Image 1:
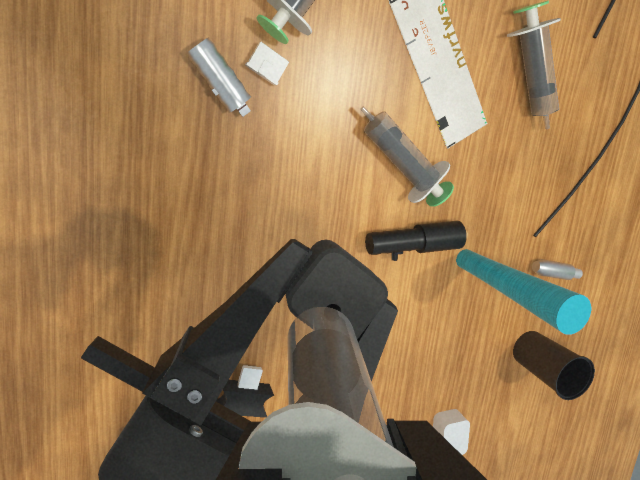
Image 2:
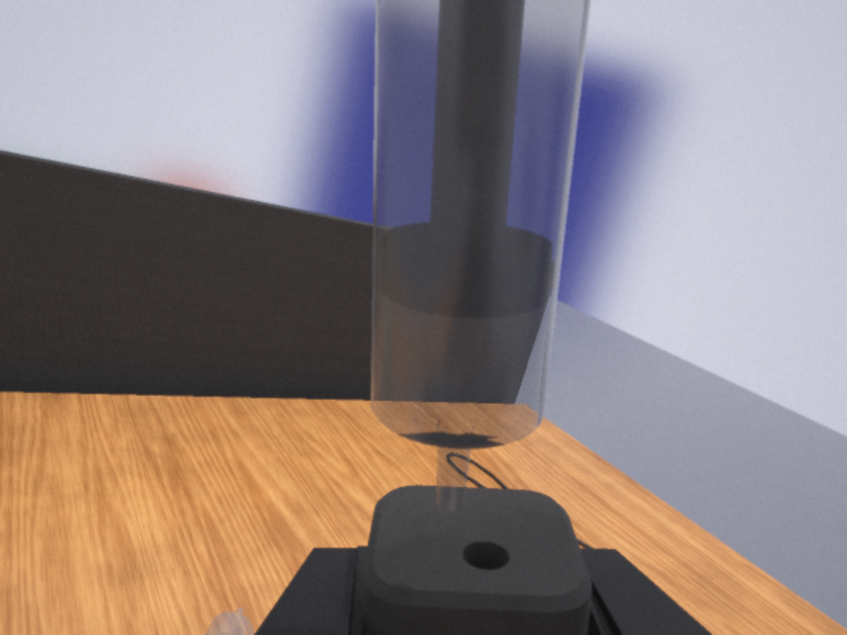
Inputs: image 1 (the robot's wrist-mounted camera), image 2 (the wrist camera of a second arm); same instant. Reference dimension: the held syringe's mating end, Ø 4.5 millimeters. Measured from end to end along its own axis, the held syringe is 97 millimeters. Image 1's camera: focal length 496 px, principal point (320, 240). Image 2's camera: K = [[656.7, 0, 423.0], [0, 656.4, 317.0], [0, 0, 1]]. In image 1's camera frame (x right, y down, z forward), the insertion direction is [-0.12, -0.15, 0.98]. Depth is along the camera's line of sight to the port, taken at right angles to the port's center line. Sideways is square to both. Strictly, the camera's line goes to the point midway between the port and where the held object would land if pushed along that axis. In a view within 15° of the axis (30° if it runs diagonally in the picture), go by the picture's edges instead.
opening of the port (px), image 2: (485, 555)

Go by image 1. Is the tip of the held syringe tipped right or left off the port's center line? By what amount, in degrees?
right, 4 deg

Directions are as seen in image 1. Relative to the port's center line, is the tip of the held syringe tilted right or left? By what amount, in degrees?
right, 4 deg

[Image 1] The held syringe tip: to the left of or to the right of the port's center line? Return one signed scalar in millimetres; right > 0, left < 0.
-5.9

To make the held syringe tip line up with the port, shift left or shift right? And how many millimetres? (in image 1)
right, 5.9 mm
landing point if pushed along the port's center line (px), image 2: (447, 570)
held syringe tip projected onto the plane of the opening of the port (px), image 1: (314, 312)
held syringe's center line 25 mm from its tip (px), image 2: (461, 324)
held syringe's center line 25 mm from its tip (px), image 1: (323, 353)
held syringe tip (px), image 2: (450, 502)
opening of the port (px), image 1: (332, 312)

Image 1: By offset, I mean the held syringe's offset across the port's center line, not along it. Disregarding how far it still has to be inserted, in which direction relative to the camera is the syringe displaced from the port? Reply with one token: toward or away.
toward
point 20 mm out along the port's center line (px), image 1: (341, 330)
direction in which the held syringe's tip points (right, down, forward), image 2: [-0.04, 0.94, 0.34]
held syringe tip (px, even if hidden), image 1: (318, 320)

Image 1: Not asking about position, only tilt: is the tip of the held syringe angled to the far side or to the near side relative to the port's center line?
near side

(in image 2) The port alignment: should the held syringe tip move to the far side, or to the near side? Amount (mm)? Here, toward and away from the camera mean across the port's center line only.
far side, 4.1 mm
